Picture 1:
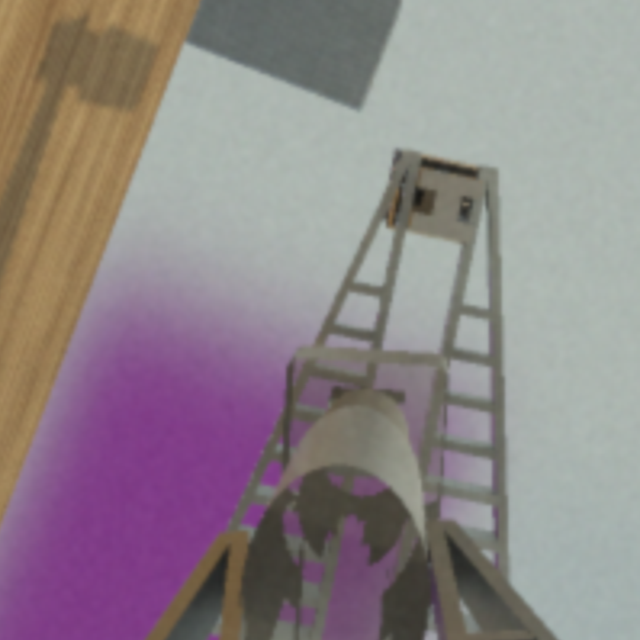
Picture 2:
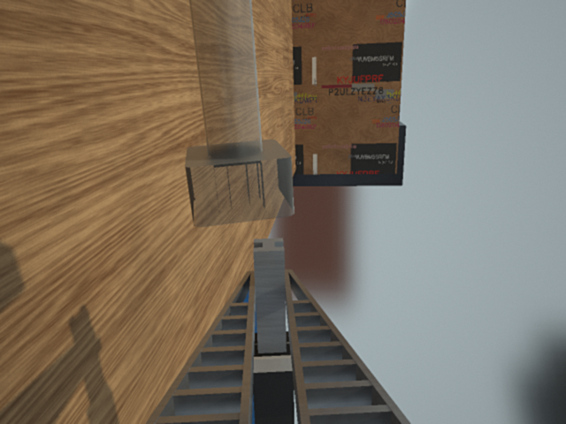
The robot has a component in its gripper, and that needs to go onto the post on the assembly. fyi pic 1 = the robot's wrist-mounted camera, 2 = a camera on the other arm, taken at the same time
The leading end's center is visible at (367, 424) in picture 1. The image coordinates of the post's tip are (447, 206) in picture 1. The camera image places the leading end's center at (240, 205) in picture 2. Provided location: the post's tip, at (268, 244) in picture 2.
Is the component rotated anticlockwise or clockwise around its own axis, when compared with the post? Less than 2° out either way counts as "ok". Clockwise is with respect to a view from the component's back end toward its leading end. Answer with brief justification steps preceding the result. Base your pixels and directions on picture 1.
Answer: Across its leading end, its midline runs from (291, 419) to (443, 428)
Matched to the post, that would run from (292, 408) to (441, 439)
So it's rolled about 8° anticlockwise
So: anticlockwise

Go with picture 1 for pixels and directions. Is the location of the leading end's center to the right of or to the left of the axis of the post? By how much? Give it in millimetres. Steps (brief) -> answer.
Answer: Leading end at (367, 424), post at (447, 206)
Gap along the axis ≈ 23.5 mm
Pushed straight on, it lands at (366, 394)
Its miss has a component of 80.3 px to the left
Scale that way ≈ 6.72 px/mm
Offset = 80.3 / 6.72 = 11.9 mm
So: left, 11.9 mm

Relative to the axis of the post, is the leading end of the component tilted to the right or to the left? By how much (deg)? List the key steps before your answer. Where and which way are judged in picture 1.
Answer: Leading end at (367, 424)
50 mm back along its center line: (349, 518)
If it were straight, that would be at (368, 517)
The difference has a component of 19.0 px to the left
At about 10.0 px/mm, that's 19.0 / 10.0 = 1.9 mm
Its back end leans asin(1.9 / 50) = 2° that way, so its leading end points to the right
So: right, 2°

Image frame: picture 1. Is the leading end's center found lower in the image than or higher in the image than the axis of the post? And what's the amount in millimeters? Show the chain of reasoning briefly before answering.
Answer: Leading end at (367, 424), post at (447, 206)
Gap along the axis ≈ 23.5 mm
Pushed straight on, it lands at (366, 394)
Its miss has a component of 188.5 px toward the bottom of the picture
Scale that way ≈ 6.69 px/mm
Offset = 188.5 / 6.69 = 28.2 mm
So: lower, 28.2 mm

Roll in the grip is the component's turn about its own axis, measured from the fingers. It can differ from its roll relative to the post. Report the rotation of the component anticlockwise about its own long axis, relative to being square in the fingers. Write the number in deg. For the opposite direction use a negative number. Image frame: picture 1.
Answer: -6
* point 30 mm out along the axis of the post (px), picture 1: (460, 215)
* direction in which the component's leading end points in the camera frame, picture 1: [0.02, -0.09, 1.00]
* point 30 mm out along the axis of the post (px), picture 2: (265, 149)
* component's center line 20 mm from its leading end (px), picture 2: (231, 113)
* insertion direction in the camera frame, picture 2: [0.02, 0.94, 0.34]
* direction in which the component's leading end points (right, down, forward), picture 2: [0.05, 0.93, 0.36]
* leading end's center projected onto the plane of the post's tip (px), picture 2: (245, 297)

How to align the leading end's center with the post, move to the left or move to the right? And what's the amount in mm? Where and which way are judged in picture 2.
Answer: right, 6.8 mm

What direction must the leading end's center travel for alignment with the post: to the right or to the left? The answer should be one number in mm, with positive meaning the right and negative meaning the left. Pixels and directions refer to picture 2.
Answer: 6.8
